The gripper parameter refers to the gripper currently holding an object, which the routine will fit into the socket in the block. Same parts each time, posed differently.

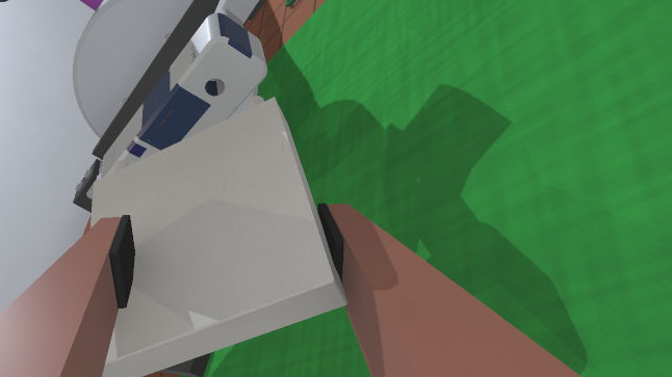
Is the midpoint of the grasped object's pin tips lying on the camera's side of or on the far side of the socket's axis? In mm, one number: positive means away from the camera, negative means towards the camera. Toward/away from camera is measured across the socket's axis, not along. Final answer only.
-7.7

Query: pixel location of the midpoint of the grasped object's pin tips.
[185, 134]

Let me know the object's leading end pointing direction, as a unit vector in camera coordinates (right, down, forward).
[-0.10, -0.71, 0.69]

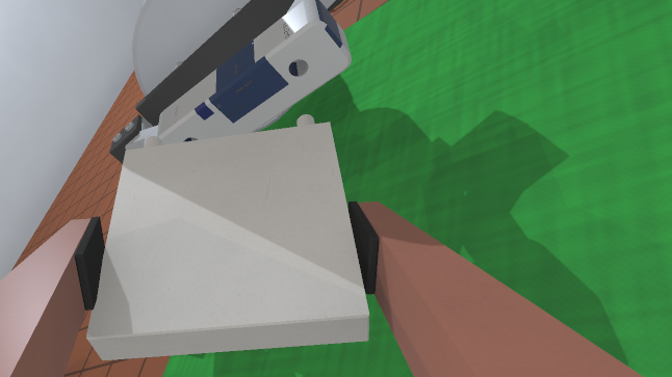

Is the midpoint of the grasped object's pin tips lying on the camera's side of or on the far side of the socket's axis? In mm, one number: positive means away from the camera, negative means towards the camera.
-5.8

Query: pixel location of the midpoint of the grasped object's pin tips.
[227, 130]

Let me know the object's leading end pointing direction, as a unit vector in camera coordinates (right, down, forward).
[0.02, -0.73, 0.68]

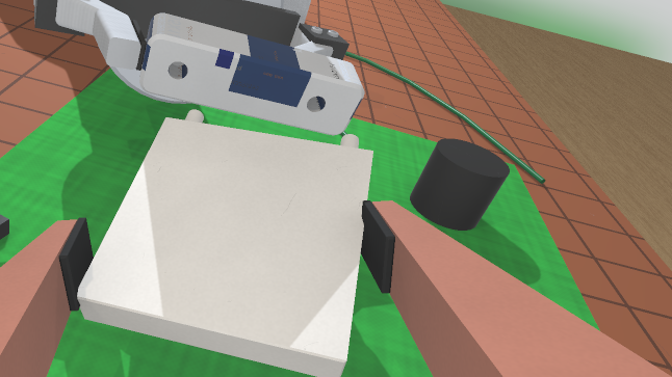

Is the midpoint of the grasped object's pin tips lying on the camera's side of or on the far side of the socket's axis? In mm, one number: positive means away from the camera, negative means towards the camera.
3.3

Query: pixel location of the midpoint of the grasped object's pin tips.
[271, 126]

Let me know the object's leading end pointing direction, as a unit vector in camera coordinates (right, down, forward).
[0.27, -0.74, 0.61]

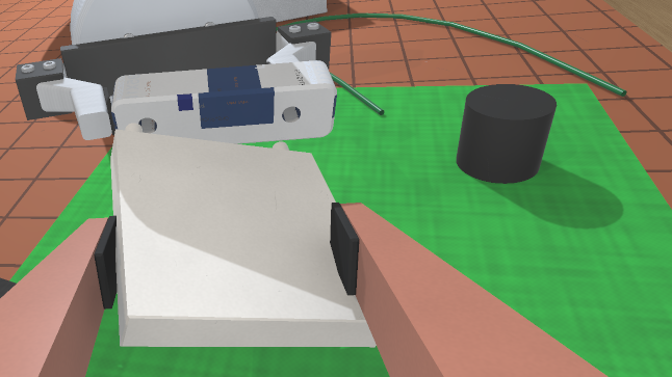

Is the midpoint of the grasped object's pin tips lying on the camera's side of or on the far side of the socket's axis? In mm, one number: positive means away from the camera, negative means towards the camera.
-1.5

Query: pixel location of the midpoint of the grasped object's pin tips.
[209, 138]

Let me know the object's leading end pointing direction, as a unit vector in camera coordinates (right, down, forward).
[-0.17, -0.68, 0.72]

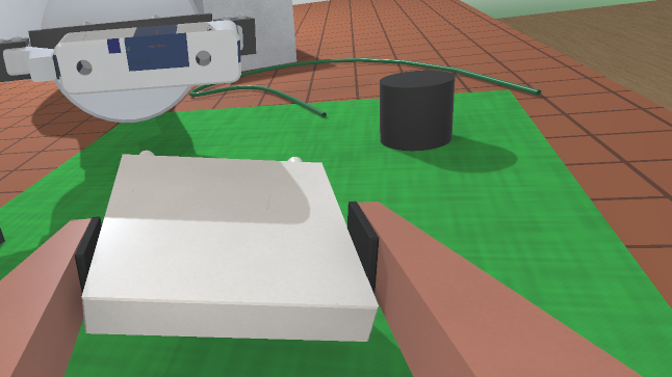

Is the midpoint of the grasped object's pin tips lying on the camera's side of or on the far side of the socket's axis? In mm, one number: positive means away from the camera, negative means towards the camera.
9.7

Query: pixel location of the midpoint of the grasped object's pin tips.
[221, 159]

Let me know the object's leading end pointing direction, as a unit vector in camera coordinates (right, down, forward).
[-0.01, -0.55, 0.84]

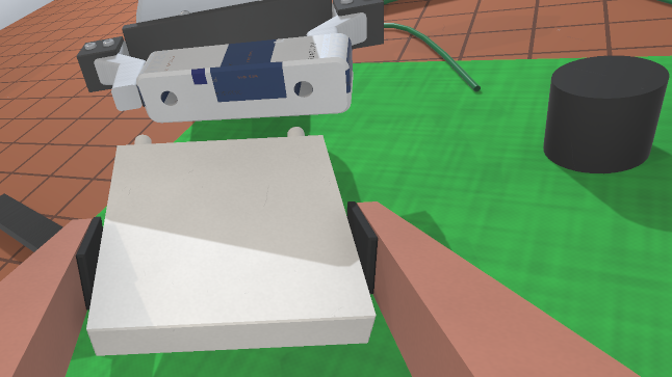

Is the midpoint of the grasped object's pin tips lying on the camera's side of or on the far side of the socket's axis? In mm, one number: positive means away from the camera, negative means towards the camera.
0.0

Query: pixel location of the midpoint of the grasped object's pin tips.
[219, 136]

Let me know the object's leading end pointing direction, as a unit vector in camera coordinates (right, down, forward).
[-0.03, -0.70, 0.72]

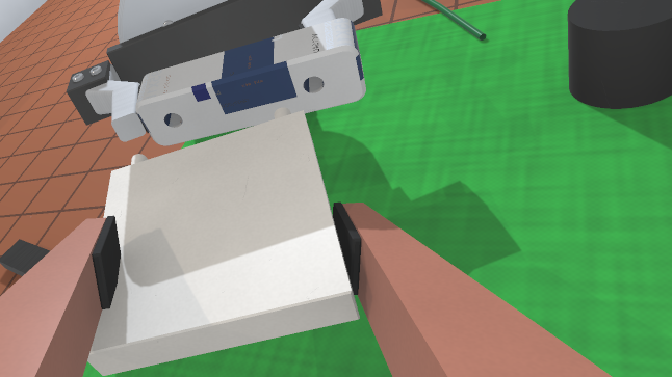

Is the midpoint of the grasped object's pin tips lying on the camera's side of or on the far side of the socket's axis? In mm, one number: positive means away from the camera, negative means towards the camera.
4.2

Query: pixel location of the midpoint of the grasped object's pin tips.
[208, 136]

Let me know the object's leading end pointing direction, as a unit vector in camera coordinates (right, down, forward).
[-0.03, -0.70, 0.72]

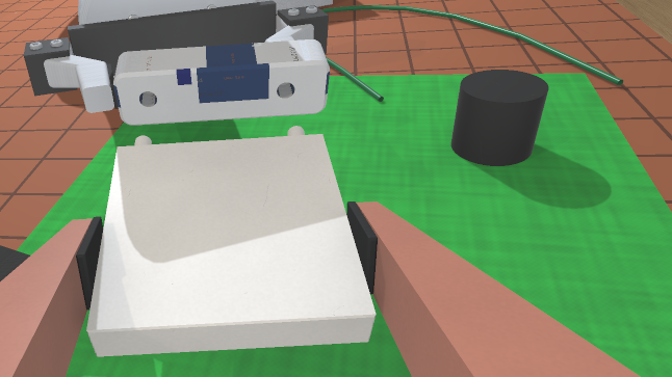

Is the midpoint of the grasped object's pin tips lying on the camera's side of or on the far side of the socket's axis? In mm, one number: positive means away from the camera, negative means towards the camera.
0.0

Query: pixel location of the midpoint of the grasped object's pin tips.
[219, 136]

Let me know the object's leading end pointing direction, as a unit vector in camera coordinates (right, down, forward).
[-0.03, -0.70, 0.72]
